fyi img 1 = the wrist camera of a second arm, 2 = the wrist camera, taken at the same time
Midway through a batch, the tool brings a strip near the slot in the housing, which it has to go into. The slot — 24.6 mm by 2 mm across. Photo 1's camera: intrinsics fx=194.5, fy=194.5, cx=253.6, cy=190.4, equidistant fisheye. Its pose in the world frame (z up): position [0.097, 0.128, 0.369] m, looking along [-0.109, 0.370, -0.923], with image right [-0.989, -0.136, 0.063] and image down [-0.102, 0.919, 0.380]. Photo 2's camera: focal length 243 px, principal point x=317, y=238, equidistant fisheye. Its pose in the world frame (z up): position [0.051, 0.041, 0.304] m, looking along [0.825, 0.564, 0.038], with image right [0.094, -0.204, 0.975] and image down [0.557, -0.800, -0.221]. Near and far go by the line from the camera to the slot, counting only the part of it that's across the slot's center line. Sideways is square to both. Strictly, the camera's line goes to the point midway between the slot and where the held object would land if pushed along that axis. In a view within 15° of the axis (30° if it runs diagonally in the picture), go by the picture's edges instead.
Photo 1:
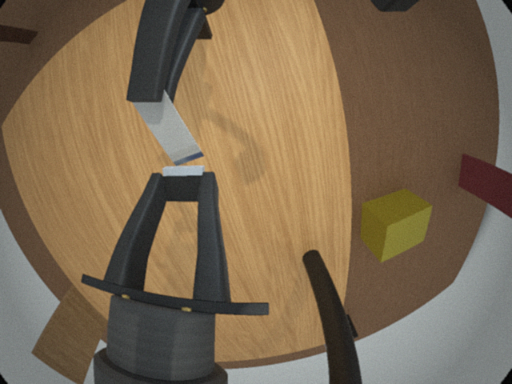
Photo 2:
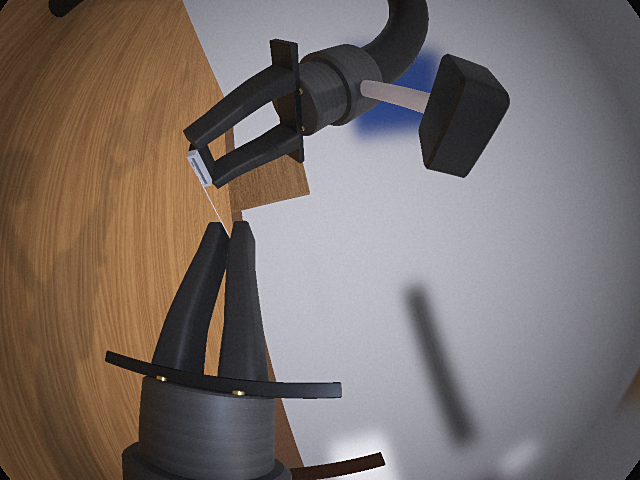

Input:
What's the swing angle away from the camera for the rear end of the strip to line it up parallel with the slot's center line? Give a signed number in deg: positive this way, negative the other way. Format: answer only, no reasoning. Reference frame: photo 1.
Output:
+16

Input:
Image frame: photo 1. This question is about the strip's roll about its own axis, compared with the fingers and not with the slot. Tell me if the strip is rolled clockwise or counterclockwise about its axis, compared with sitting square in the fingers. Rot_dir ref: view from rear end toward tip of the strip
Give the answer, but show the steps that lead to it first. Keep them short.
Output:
Across its tip, its midline runs from x=176, y=165 to x=203, y=156
Square in the fingers, that would run from x=175, y=168 to x=204, y=153
So it's rolled about 17° clockwise
=> clockwise

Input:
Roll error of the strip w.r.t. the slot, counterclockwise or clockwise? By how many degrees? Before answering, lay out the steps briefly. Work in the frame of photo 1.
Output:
Across its tip, its midline runs from x=176, y=165 to x=203, y=156
Matched to the slot, that would run from x=176, y=167 to x=204, y=154
So it's rolled about 8° clockwise
=> 8° clockwise
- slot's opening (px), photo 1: x=183, y=166
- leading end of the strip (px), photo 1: x=189, y=161
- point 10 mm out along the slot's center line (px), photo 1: x=181, y=152
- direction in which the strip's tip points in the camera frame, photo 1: [0.35, 0.67, 0.65]
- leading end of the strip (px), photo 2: x=195, y=171
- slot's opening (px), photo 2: x=199, y=172
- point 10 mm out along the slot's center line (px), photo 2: x=197, y=184
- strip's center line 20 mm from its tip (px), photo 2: x=208, y=197
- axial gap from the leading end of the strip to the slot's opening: 3.8 mm
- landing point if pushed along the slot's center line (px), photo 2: x=196, y=166
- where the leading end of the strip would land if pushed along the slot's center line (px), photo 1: x=190, y=166

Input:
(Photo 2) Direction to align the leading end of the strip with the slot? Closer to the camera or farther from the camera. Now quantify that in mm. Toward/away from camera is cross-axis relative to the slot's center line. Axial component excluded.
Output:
4.3 mm farther

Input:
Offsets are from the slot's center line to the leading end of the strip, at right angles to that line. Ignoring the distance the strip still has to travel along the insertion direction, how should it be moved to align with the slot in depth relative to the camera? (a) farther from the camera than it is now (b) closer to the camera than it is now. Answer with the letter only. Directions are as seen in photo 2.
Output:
a

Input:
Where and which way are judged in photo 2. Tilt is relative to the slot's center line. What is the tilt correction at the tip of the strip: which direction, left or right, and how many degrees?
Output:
Right, 31°

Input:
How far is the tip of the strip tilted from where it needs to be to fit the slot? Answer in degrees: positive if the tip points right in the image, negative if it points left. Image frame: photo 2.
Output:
-31°
